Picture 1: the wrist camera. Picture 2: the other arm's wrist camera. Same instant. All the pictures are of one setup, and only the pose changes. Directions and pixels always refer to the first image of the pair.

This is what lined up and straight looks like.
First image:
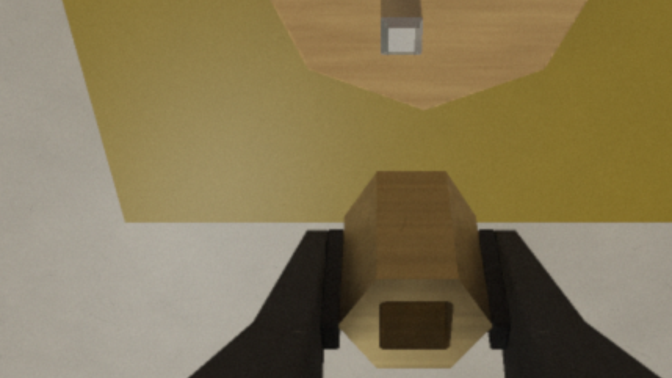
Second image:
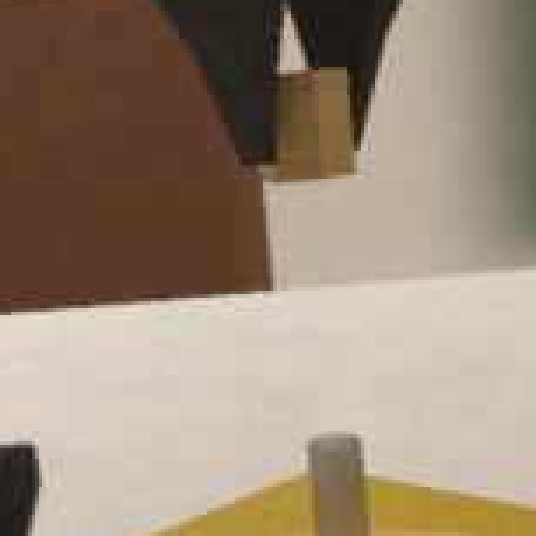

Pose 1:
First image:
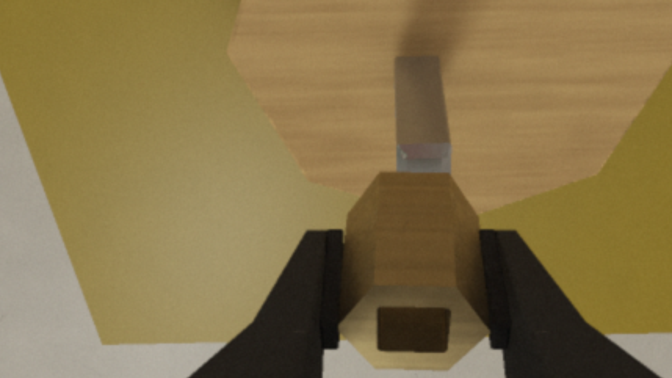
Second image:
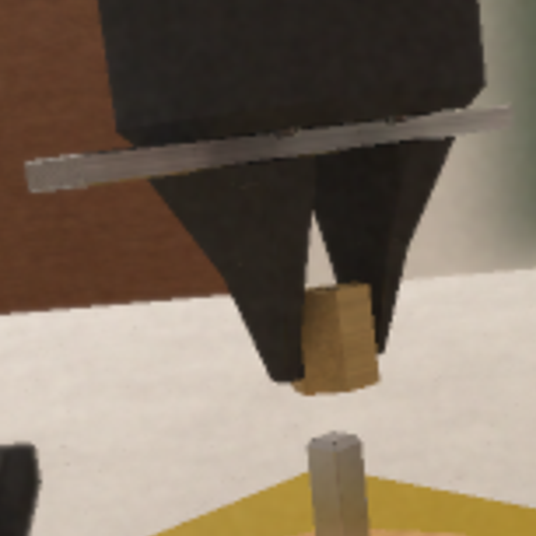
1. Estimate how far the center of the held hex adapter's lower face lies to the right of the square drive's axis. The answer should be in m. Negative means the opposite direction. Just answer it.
-0.0024
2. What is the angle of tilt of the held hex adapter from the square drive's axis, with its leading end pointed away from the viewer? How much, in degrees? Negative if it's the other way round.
-4
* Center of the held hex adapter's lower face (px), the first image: (412, 214)
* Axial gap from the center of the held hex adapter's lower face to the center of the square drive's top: 0.0112 m

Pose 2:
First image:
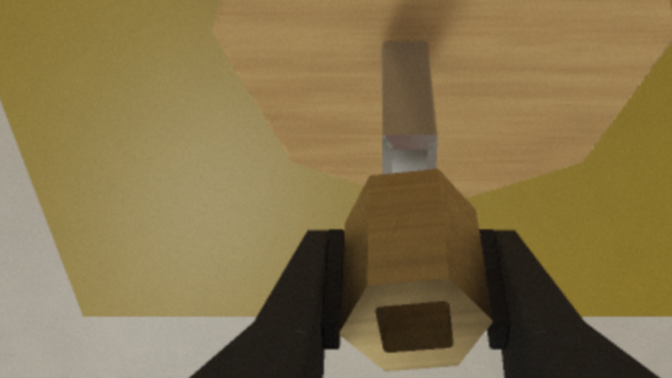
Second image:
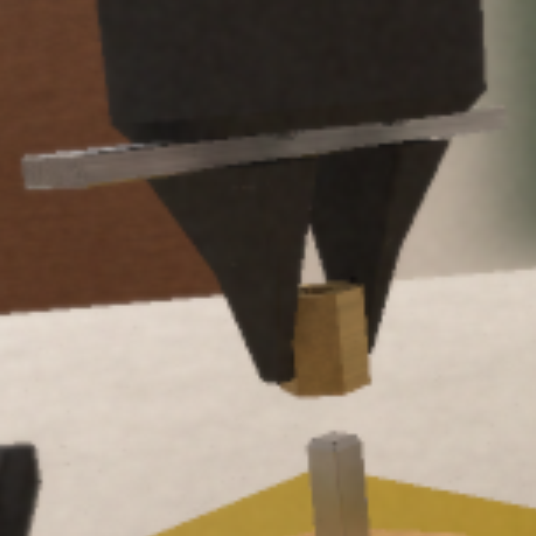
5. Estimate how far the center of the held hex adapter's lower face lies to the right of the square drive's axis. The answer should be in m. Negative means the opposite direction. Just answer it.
-0.0004
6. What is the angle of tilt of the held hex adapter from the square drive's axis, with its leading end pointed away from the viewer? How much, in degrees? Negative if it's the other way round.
0
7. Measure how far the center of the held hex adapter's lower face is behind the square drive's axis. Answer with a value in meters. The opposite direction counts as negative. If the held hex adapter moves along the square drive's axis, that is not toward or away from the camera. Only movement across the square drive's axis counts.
0.0014
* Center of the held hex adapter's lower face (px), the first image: (409, 214)
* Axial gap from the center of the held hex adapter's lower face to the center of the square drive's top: 0.0115 m
